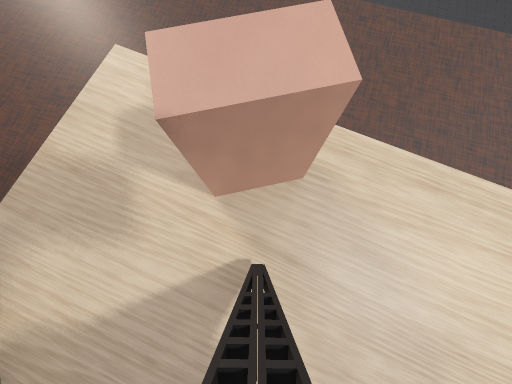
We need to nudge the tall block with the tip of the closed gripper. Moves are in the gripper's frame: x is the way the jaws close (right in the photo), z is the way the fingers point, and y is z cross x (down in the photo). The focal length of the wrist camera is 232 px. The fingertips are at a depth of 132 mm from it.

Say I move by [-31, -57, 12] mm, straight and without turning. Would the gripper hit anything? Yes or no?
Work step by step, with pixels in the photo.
Path of the gripper's tip: [257, 268] to [202, 165]
Height above the table: 14 mm to 33 mm
After 52 mm, a finger hits the tall block at [207, 182].
Answer: Yes
